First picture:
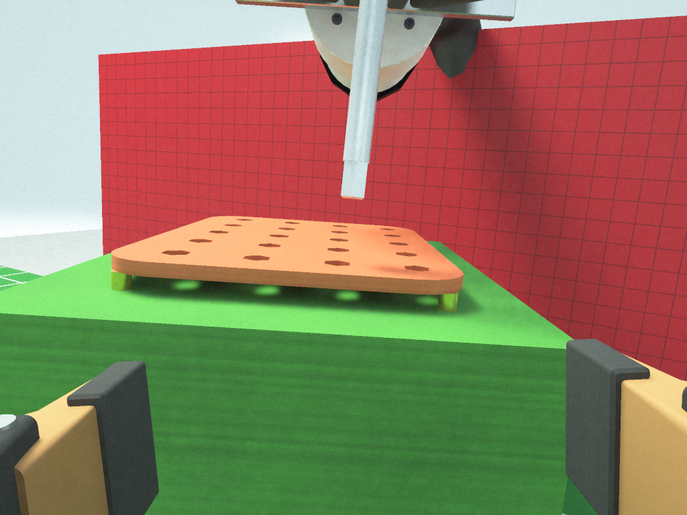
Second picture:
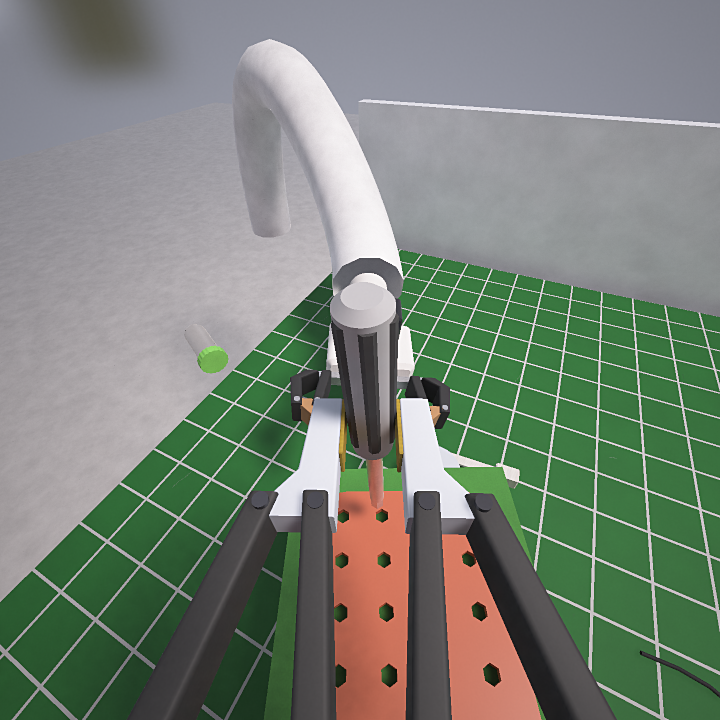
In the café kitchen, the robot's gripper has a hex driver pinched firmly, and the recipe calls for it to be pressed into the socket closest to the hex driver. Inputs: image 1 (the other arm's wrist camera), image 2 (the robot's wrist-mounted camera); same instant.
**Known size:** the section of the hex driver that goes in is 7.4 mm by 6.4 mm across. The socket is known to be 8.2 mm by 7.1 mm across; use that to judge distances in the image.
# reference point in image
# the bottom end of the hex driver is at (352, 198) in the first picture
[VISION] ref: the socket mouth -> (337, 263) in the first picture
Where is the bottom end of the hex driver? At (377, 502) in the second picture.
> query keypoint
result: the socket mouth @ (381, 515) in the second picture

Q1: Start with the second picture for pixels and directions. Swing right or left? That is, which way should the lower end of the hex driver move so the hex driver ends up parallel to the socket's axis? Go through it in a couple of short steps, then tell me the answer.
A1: Lower end at (377, 502)
50 mm back along its center line: (374, 463)
If it were straight, that would be at (378, 454)
The difference has a component of 3.8 px left
At about 2.25 px/mm, that's 3.8 / 2.25 = 1.7 mm
Its rear end leans asin(1.7 / 50) = 2° that way, so its lower end points right
Answer: Left
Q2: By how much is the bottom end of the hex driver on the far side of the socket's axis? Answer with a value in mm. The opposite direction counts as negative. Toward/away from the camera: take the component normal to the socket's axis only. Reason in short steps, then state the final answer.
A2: The second picture: lower end at (377, 502), socket at (381, 515)
The first picture: lower end at (352, 198), socket at (337, 263)
Let g be the gap along the axis, d the offset away from the second picture's camera, and s the offset to the right in the second picture
s ≈ -2.9 mm
In the second picture it looks 6.4 mm out along the axis: 0.37 g + 0.93 d + 0.02 s = 6.4
In the first picture it looks 18.1 mm out along the axis: 0.98 g - 0.19 d + 0.02 s = 18.1
Solving: g = 18.5 mm, d = -0.4 mm
Answer: -0.4
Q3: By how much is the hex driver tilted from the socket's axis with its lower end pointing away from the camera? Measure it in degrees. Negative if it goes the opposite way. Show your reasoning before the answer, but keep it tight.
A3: Lower end at (377, 502)
50 mm back along its center line: (374, 463)
If it were straight, that would be at (378, 454)
The difference has a component of 8.6 px toward the camera
At about 2.02 px/mm, that's 8.6 / 2.02 = 4.3 mm
Its rear end leans asin(4.3 / 50) = 5° that way, so its lower end points away from the camera
Answer: 5
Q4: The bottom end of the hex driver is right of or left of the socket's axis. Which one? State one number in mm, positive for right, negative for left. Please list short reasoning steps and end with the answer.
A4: Lower end at (377, 502), socket at (381, 515)
Gap along the axis ≈ 18.4 mm
Pushed straight in, it lands at (376, 515)
Its miss has a component of 5.0 px left
Scale that way ≈ 1.72 px/mm
Offset = 5.0 / 1.72 = 2.9 mm
Answer: -2.9
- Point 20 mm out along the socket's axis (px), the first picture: (341, 192)
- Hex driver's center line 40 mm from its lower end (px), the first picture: (368, 49)
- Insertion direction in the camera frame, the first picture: [-0.07, 0.98, 0.18]
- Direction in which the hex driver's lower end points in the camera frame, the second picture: [0.06, 0.65, 0.76]
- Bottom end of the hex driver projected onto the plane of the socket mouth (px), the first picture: (347, 263)
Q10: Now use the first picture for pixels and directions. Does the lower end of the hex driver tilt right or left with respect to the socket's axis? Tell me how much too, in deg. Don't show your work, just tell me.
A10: Left, 2 degrees
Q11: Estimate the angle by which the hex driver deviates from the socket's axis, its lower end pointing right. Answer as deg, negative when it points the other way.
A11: -2
